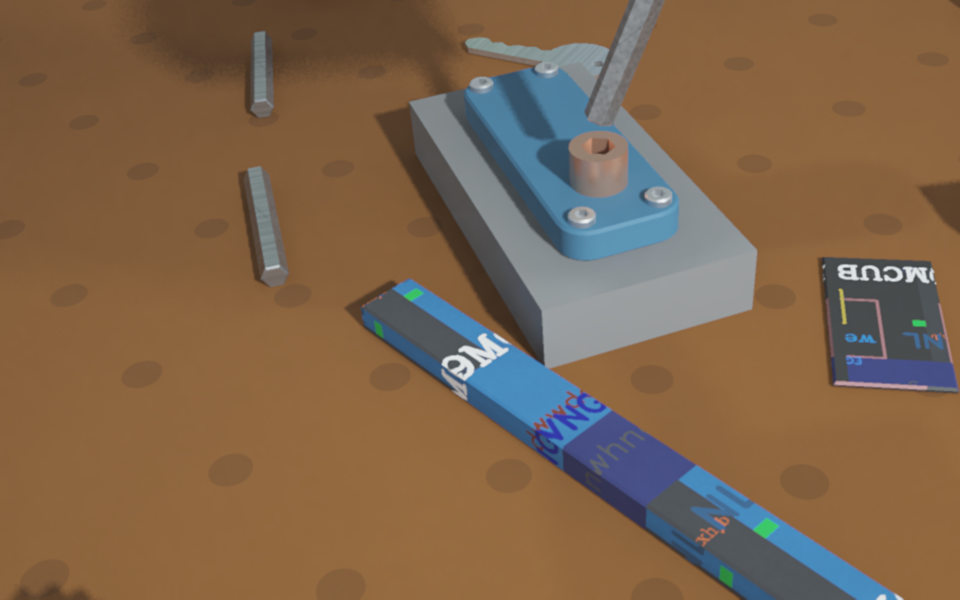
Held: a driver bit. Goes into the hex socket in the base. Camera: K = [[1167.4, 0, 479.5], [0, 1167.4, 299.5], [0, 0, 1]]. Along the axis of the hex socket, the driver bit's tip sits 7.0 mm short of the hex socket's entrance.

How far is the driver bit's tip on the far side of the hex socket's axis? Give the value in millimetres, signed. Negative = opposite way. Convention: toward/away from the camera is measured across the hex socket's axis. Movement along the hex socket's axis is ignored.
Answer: -0.1
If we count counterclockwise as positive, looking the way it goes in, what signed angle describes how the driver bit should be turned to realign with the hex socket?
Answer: 12°
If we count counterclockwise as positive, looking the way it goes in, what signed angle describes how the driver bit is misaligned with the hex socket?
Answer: -12°
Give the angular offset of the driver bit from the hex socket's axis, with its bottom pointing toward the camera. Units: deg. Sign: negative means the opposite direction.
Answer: +9
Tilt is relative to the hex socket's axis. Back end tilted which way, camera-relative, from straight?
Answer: Away from the camera.
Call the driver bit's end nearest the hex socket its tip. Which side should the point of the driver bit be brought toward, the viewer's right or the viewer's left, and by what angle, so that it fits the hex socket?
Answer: The viewer's right, 22°
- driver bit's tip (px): (597, 120)
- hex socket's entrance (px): (598, 146)
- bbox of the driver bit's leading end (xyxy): [585, 114, 609, 126]
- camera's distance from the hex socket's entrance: 27.9 cm
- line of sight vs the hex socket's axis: 59 deg
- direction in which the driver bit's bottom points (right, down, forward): [-0.32, 0.81, 0.49]
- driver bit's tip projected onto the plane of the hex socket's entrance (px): (598, 146)
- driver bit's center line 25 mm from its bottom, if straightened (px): (596, 20)
